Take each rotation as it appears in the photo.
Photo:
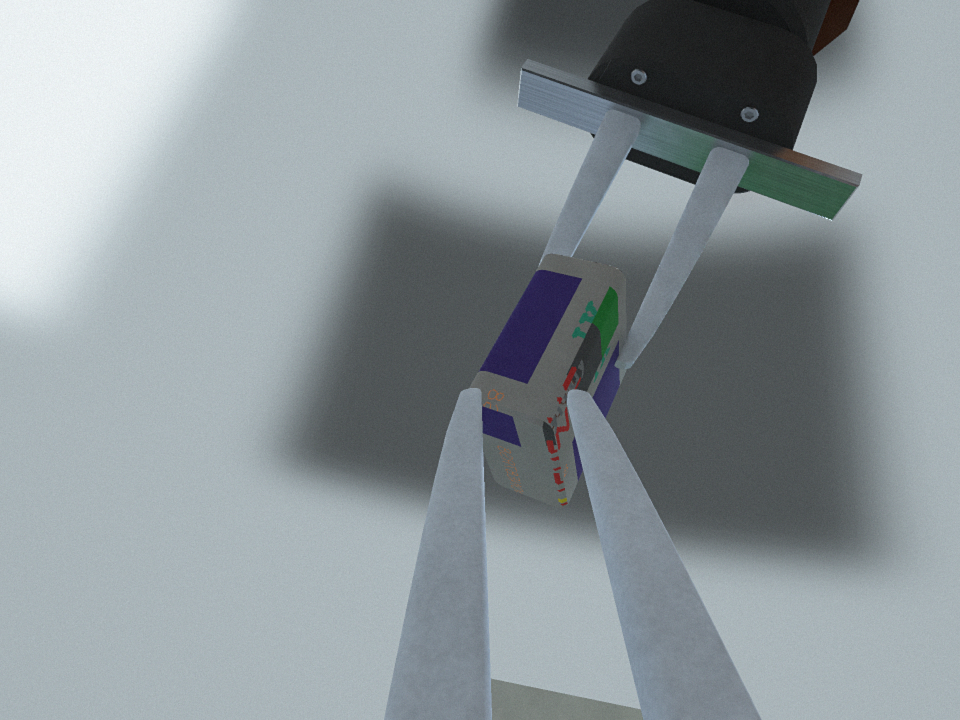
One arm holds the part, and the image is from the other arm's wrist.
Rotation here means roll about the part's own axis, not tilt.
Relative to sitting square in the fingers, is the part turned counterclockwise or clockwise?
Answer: counterclockwise
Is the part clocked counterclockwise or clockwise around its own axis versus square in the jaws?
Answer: counterclockwise
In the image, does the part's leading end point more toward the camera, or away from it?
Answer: toward
